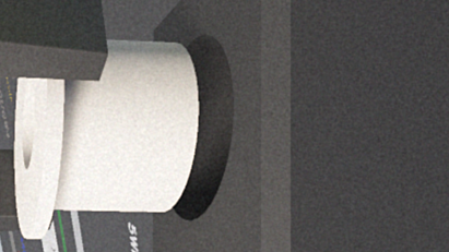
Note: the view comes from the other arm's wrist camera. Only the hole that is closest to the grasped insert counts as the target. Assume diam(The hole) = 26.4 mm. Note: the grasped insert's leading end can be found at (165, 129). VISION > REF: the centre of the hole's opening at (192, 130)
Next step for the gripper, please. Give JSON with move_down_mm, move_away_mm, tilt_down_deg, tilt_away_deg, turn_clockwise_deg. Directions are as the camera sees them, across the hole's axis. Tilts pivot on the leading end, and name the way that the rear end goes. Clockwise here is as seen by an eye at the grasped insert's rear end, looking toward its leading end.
{"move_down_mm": 0.0, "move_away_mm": 0.0, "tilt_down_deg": 0, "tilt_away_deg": 0, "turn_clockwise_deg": 0}
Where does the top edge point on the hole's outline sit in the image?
(201, 35)
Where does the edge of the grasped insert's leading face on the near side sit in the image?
(197, 130)
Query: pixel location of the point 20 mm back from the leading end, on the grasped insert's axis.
(28, 125)
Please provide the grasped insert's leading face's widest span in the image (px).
169 px
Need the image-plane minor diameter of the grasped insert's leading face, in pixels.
56 px
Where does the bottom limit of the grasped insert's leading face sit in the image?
(158, 210)
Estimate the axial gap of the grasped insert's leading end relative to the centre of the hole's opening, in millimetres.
4 mm
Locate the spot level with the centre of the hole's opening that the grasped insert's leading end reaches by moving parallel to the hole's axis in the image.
(192, 130)
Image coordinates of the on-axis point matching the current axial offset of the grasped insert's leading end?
(165, 129)
